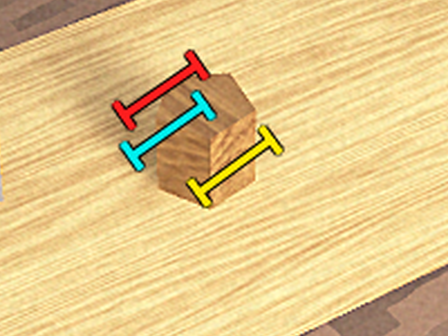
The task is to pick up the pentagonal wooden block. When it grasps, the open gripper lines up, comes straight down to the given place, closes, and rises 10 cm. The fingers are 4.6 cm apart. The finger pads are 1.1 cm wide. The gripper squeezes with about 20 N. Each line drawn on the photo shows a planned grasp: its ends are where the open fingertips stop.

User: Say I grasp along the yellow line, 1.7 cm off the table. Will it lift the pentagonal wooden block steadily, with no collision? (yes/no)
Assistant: yes
